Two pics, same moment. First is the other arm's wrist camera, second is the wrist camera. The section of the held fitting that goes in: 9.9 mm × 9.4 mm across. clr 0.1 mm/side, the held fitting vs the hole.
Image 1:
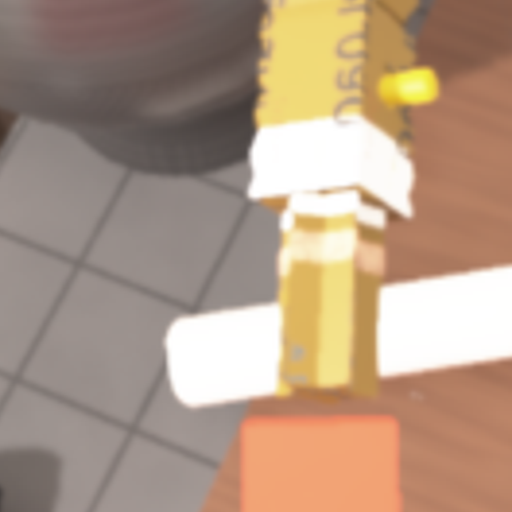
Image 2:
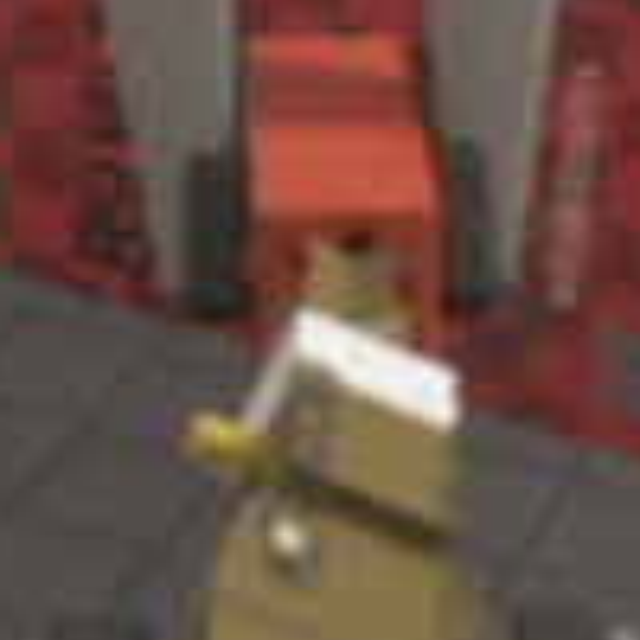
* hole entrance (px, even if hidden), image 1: (321, 427)
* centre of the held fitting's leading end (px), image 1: (323, 393)
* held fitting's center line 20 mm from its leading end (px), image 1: (332, 188)
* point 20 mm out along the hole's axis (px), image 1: (318, 215)
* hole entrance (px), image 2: (346, 289)
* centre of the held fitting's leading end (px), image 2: (344, 292)
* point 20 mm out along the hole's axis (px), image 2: (359, 393)
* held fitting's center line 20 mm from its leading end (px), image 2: (340, 425)
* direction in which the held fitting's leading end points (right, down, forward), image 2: [-0.02, -0.30, 0.95]
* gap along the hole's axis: 3 mm
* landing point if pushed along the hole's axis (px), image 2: (343, 278)
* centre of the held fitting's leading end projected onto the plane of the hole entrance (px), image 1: (323, 426)
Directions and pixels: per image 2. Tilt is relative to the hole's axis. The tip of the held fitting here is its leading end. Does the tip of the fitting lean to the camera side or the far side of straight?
It leans to the camera side, by 5°.
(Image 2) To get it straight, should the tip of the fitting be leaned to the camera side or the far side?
Lean it 5° to the far side.
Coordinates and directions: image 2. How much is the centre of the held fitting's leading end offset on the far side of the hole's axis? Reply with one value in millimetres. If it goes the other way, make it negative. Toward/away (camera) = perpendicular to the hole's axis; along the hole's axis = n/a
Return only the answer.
-1
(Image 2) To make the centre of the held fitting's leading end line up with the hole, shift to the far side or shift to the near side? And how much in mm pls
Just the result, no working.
1 mm to the far side
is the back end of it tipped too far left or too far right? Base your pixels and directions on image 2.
left
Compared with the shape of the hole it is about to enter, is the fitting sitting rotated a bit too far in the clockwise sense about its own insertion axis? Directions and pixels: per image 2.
Yes
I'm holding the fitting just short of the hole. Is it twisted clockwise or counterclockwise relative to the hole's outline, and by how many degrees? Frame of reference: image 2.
Clockwise, 27 degrees.
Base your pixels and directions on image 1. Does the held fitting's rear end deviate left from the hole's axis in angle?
no
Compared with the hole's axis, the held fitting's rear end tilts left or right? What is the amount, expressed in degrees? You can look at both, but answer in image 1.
4 deg right
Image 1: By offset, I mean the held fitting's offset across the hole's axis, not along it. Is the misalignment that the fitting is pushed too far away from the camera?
No
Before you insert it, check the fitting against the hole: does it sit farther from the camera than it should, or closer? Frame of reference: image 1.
Closer
